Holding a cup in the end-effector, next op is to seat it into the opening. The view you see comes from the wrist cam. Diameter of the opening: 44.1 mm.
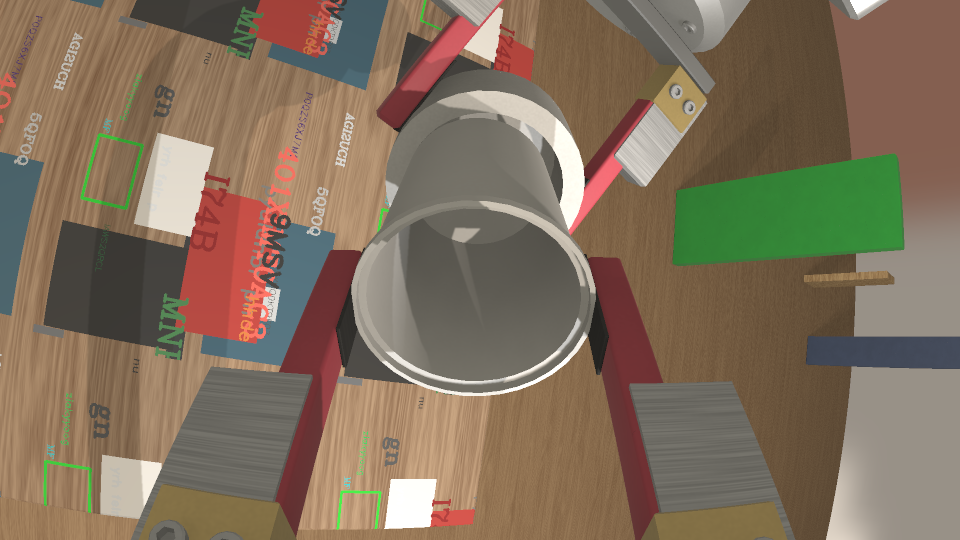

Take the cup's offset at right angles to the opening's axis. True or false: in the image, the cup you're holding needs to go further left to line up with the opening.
False

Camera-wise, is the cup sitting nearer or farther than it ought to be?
nearer

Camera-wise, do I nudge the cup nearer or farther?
farther

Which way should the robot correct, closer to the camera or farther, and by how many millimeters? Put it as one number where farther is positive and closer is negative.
+4.1 mm
